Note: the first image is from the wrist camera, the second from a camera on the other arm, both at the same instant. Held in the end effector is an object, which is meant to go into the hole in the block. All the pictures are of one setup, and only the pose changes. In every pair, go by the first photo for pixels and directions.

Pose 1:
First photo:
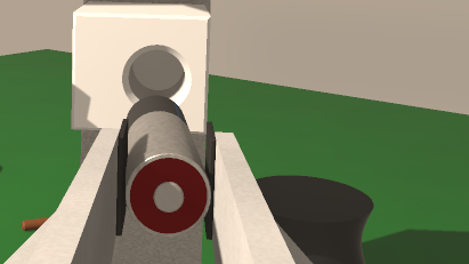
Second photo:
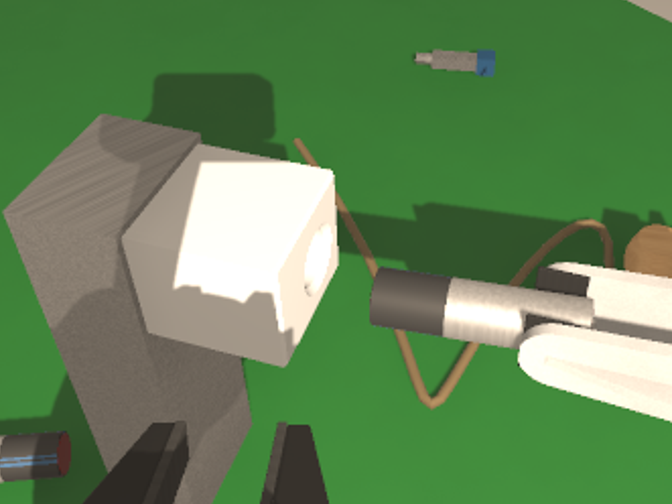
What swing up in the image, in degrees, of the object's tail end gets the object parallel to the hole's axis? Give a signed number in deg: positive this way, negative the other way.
-1.5

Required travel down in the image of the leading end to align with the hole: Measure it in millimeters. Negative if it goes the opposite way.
-10.6
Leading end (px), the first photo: (155, 124)
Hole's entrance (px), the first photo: (156, 79)
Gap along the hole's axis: 18.2 mm

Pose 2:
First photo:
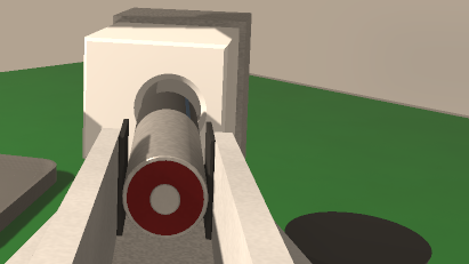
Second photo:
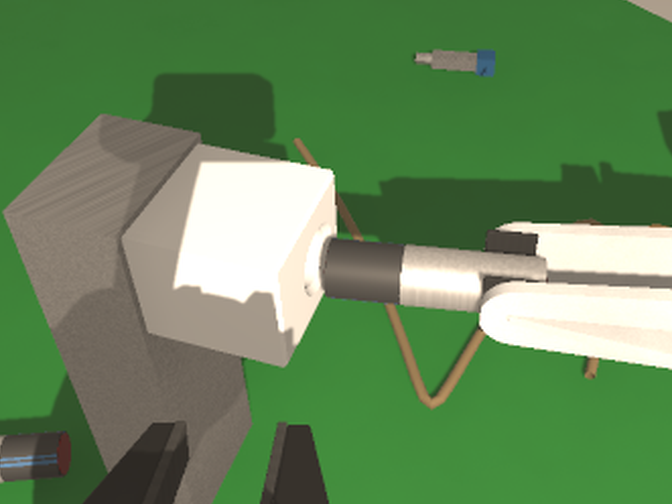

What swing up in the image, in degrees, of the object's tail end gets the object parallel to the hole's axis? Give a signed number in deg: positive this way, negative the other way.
+0.1

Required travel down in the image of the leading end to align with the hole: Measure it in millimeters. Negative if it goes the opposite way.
-2.5
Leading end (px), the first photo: (167, 120)
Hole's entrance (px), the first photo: (169, 110)
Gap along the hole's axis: 3.4 mm
